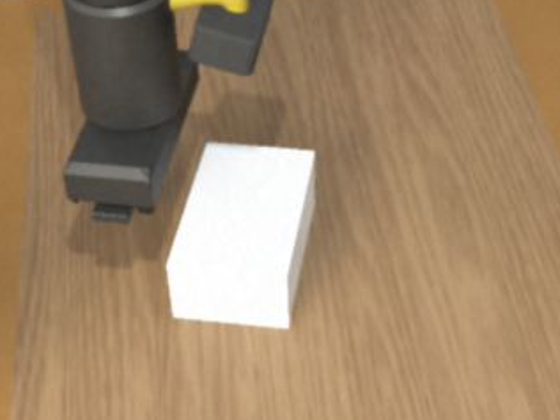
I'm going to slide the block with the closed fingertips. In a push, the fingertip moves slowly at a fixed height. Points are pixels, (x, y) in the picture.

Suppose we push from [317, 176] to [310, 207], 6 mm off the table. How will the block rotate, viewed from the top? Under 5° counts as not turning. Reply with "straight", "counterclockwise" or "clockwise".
clockwise
